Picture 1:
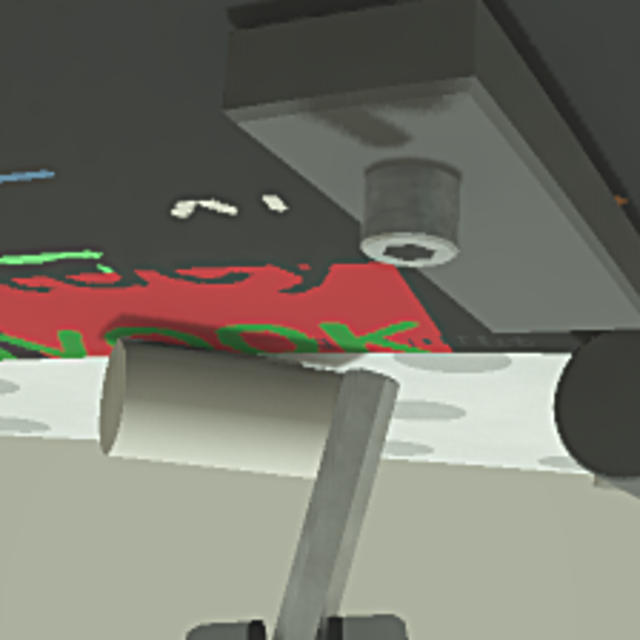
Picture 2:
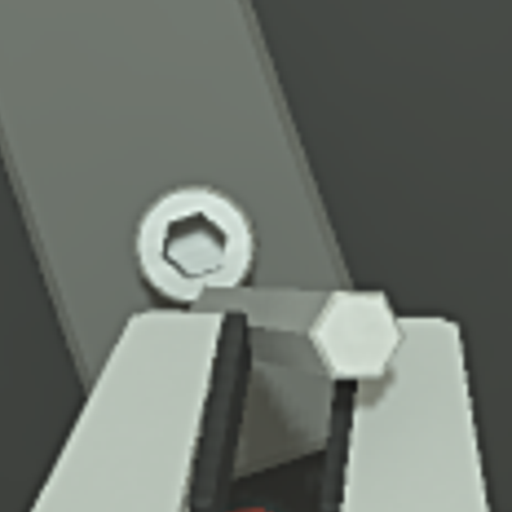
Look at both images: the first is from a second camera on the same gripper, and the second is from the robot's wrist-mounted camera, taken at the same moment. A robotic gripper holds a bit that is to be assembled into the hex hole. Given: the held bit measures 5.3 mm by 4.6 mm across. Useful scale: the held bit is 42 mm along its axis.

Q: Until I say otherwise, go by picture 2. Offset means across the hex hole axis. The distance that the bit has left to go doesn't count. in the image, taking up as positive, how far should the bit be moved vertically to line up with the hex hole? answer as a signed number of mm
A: +5 mm
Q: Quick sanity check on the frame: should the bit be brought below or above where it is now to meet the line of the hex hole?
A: Above
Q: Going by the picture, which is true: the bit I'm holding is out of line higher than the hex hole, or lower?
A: lower
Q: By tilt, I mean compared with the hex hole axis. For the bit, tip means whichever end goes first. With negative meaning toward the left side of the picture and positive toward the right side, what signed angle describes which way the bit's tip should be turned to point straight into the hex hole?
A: +12°
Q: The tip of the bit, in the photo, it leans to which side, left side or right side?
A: left
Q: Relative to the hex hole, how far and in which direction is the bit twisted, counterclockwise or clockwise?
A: It's twisted 22° clockwise.
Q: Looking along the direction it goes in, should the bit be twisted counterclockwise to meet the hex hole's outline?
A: Yes.
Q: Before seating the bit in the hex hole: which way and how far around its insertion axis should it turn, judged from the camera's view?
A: counterclockwise 22°
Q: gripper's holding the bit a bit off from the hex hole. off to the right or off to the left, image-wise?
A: to the right
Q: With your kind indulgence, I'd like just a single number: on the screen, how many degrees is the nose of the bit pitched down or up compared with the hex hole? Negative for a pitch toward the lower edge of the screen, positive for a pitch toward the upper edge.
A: -3°
